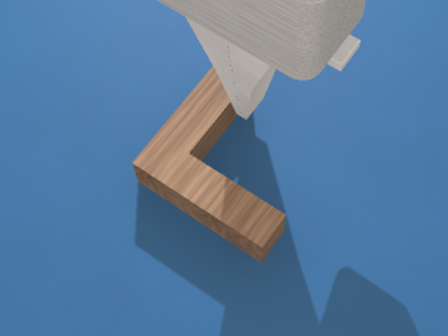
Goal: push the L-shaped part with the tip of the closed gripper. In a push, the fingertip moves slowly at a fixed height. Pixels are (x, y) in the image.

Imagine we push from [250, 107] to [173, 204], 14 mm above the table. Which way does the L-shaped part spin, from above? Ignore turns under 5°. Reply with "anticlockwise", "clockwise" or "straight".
straight
